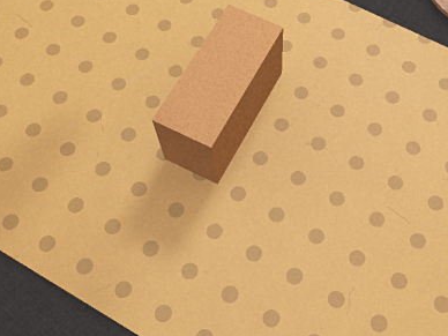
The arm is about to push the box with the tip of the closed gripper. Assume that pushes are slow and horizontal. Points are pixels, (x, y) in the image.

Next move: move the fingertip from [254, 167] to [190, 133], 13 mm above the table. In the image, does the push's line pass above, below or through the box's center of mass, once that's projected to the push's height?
Below it

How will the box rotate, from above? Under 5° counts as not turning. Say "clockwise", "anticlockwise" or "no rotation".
clockwise
